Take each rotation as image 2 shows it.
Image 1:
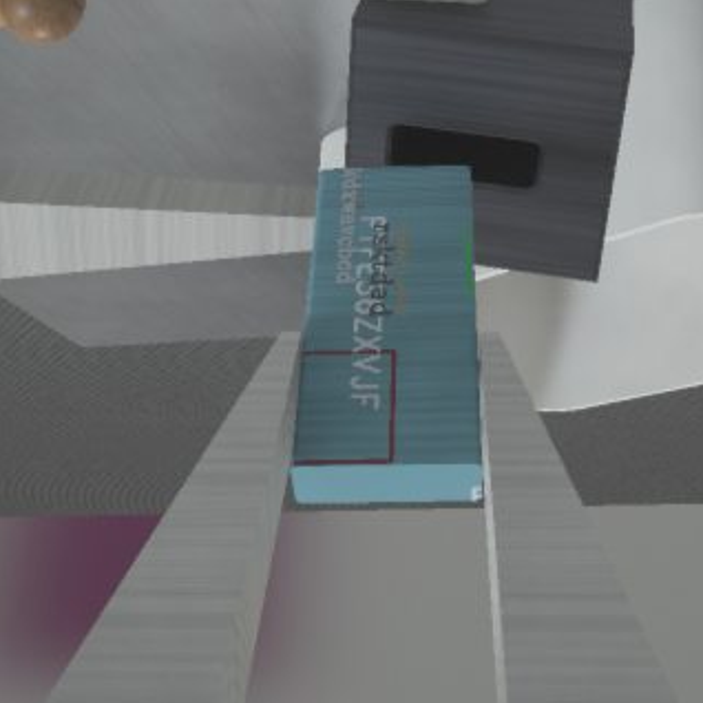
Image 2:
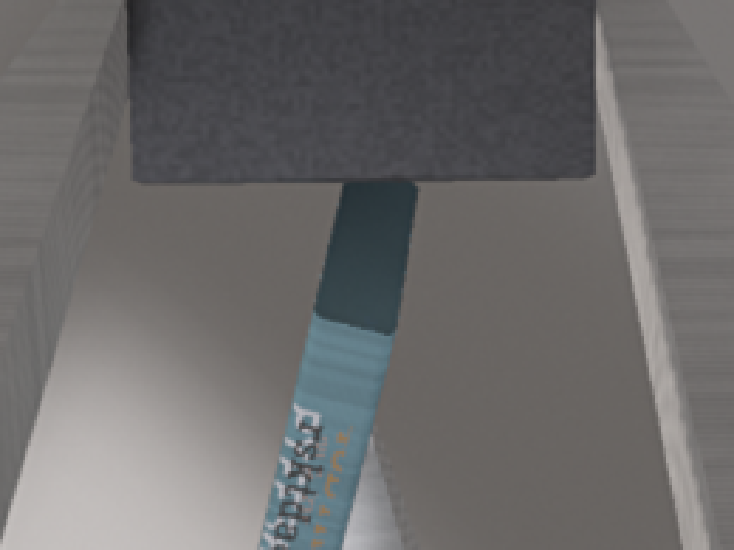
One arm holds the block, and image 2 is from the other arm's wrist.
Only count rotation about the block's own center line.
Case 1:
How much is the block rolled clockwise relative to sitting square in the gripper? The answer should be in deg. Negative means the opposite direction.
+1.9
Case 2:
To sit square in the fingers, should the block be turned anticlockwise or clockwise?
anticlockwise
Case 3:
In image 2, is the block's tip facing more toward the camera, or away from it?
toward
